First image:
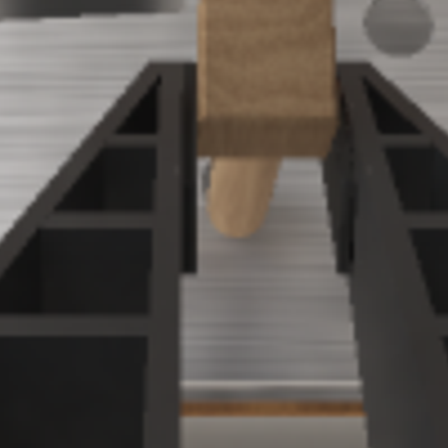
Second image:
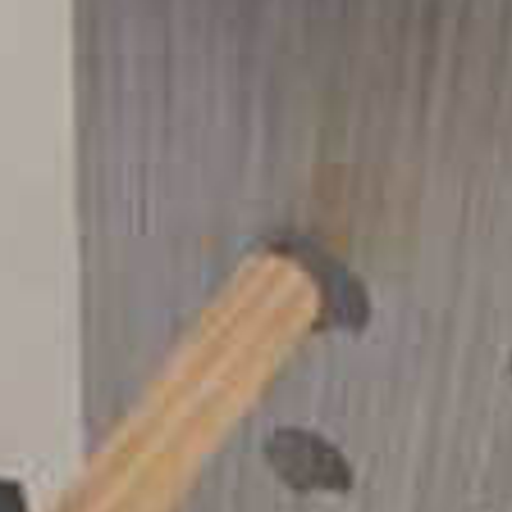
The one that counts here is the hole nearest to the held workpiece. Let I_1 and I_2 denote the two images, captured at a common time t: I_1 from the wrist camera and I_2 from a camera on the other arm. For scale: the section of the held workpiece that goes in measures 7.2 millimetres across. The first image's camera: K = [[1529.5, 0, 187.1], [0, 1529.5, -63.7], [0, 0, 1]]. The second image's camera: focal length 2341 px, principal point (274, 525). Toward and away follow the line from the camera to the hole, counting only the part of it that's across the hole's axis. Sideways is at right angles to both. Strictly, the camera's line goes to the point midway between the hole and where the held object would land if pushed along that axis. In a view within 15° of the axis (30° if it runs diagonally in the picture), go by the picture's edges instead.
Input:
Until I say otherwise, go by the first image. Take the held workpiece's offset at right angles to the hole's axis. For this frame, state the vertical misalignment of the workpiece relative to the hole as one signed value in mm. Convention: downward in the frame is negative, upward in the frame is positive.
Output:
-3 mm
